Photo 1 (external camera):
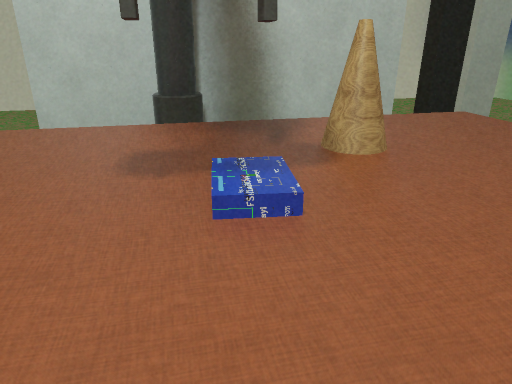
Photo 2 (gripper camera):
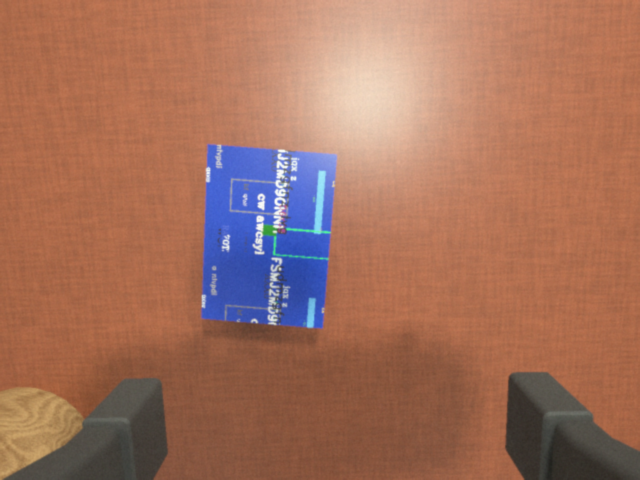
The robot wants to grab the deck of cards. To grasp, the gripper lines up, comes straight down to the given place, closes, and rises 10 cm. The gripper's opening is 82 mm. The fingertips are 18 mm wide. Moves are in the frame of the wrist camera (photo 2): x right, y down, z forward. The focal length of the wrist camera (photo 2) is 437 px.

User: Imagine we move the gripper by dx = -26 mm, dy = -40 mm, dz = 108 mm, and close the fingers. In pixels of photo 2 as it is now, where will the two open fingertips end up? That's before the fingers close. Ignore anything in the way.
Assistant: (189, 246) and (357, 242)

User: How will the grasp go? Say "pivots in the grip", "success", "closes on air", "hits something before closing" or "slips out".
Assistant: success
